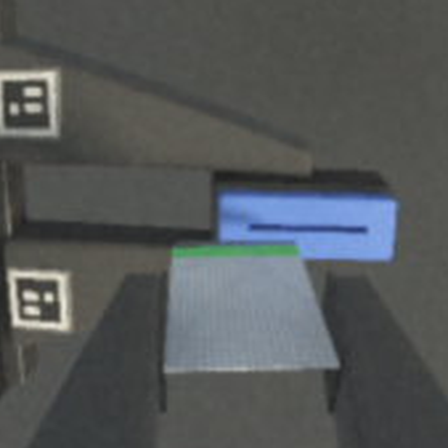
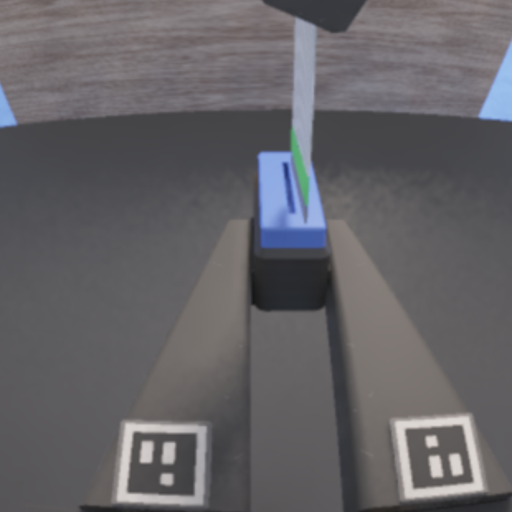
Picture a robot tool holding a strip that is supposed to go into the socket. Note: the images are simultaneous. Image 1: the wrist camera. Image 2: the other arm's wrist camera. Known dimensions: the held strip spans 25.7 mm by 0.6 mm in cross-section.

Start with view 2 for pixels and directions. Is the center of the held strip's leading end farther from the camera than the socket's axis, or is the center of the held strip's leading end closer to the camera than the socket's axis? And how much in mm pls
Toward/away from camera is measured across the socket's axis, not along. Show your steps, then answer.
View 2: tip at (298, 191), socket at (288, 185)
View 1: tip at (234, 241), socket at (308, 228)
Let g be the gap along the axis, d the offset away from view 2's camera, and s the offset to the right in view 2
s ≈ 2.3 mm
In view 2 it looks -1.2 mm out along the axis: 0.88 g + 0.47 d = -1.2
In view 1 it looks -15.4 mm across the axis (right is positive): 0.86 d - 0.51 s = -15.4
Solving: g = 7.5 mm, d = -16.5 mm
Answer: 16.5 mm closer
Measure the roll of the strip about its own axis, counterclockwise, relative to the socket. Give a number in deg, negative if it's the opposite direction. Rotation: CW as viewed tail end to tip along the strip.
2
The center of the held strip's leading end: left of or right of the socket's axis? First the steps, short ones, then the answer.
Tip at (298, 191), socket at (288, 185)
Gap along the axis ≈ 7.4 mm
Pushed straight in, it lands at (296, 221)
Its miss has a component of 9.8 px right
Scale that way ≈ 4.33 px/mm
Offset = 9.8 / 4.33 = 2.3 mm
Answer: right
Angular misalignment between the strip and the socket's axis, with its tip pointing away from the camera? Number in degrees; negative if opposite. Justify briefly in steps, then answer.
Tip at (298, 191)
30 mm back along its center line: (303, 51)
If it were straight, that would be at (303, 51)
The difference has a component of 0.0 px closer to the camera
At about 1.19 px/mm, that's 0.0 / 1.19 = 0.0 mm
Its tail end leans asin(0.0 / 30) = 0° that way
Answer: 0
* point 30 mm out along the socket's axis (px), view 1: (328, 276)
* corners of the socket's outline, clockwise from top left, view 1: (247, 224), (367, 227), (366, 233), (247, 231)
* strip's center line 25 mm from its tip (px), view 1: (240, 284)
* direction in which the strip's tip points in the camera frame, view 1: [0.03, -0.47, 0.88]
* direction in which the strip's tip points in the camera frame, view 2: [0.01, 0.78, 0.62]
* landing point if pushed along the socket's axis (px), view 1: (232, 231)
